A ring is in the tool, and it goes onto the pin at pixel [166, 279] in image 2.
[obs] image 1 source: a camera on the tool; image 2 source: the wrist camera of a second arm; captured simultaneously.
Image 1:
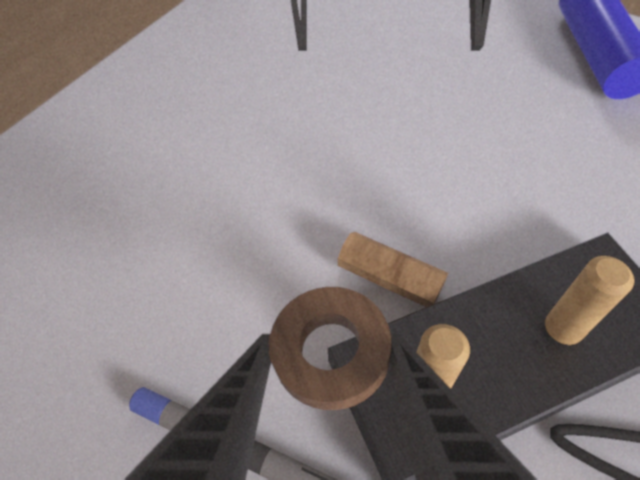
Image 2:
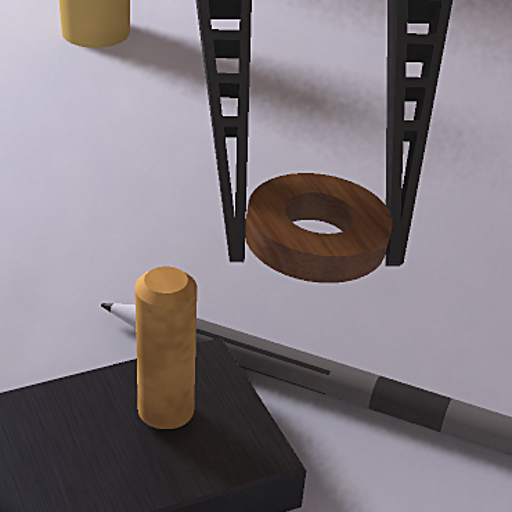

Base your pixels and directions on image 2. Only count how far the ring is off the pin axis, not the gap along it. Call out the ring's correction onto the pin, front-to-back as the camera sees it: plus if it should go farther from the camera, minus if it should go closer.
-6.3 mm
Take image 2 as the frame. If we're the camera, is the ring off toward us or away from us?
away from us
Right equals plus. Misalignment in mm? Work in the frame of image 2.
30.8 mm
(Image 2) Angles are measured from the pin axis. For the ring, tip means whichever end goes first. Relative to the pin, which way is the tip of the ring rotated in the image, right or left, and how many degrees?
Left, 4 degrees
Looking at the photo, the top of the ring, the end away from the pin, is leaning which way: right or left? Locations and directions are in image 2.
right
